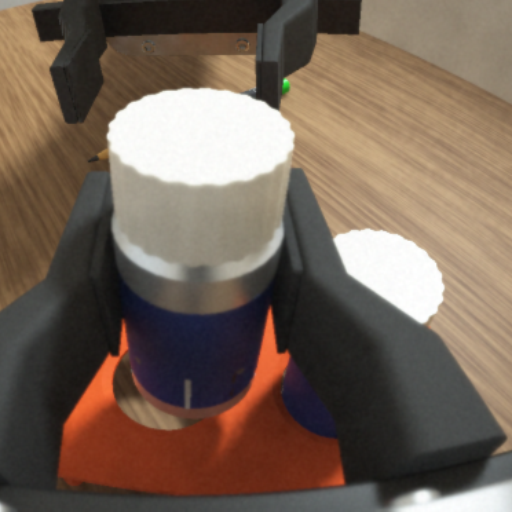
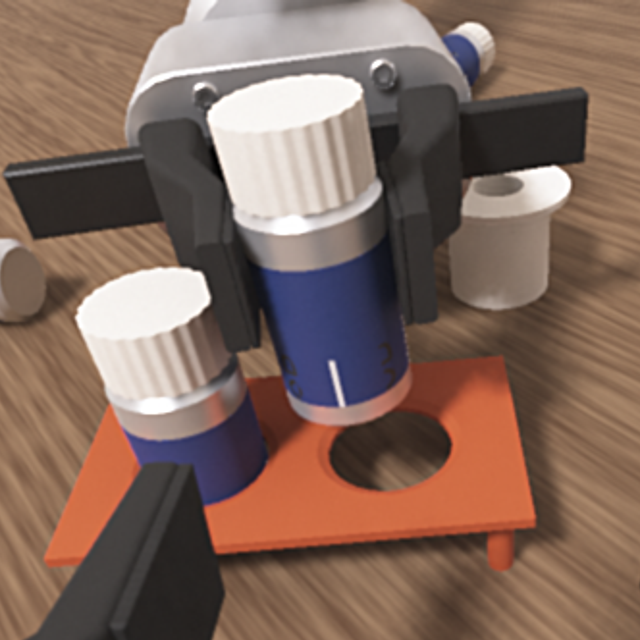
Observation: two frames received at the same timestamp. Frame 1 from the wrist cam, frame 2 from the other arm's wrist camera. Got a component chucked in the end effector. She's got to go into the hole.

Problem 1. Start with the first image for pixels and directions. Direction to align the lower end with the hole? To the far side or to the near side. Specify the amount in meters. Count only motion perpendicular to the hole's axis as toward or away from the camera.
Far side, 0.005 m
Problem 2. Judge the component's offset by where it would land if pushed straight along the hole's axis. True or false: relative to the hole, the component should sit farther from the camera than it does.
True
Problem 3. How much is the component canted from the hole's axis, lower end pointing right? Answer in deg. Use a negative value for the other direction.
-2.1
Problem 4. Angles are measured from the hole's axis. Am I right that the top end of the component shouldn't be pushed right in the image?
Yes
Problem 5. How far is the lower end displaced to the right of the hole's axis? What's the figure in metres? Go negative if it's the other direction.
+0.005
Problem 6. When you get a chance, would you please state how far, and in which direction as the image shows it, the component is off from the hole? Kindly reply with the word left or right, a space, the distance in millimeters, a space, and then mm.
right 5 mm
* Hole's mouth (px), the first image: (168, 376)
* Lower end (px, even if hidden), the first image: (193, 369)
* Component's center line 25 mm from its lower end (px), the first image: (196, 285)
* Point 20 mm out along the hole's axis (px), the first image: (161, 321)
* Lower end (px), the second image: (352, 392)
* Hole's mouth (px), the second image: (389, 442)
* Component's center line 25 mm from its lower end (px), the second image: (325, 275)
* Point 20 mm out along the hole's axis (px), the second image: (377, 359)
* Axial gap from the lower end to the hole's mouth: 0.010 m
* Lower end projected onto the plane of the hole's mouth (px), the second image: (359, 432)
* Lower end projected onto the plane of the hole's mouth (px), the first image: (194, 394)
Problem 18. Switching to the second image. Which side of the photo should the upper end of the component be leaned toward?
The right.
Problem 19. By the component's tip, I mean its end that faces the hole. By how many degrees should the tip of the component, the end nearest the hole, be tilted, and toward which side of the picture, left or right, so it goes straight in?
2.1° to the left
